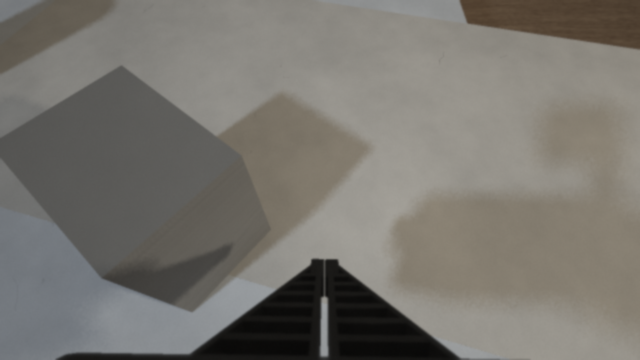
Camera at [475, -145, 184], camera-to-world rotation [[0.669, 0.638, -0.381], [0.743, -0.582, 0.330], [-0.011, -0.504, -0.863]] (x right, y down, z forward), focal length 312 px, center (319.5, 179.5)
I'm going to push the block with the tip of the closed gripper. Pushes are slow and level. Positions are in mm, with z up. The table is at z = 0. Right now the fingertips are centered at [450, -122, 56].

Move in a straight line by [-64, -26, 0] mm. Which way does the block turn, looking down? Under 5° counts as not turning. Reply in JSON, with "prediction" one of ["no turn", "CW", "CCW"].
{"prediction": "no turn"}
